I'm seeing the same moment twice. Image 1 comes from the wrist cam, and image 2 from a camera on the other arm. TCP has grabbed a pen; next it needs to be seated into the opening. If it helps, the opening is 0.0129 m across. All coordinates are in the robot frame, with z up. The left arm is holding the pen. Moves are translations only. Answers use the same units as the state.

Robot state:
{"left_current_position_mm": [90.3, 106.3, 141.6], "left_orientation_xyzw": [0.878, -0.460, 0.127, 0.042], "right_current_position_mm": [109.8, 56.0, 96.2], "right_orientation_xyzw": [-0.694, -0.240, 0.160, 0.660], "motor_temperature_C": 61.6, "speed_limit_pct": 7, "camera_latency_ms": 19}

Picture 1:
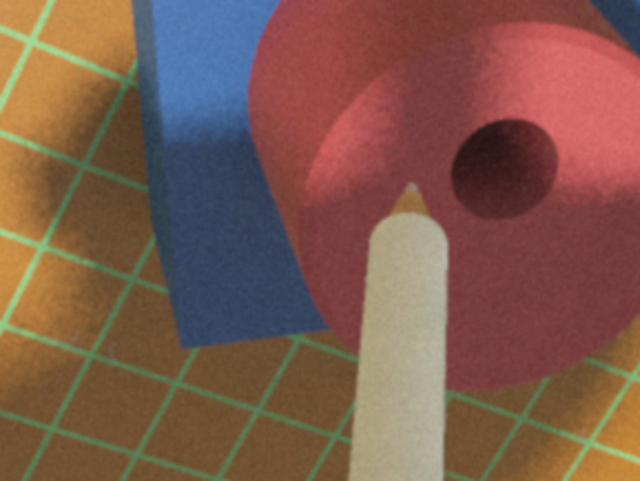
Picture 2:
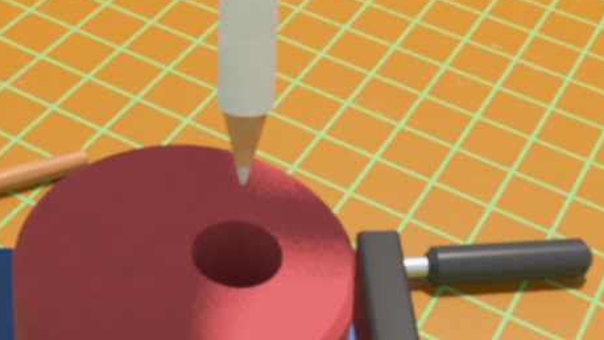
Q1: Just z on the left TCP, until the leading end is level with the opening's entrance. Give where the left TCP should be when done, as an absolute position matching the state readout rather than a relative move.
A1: [90.3, 106.3, 138.9]
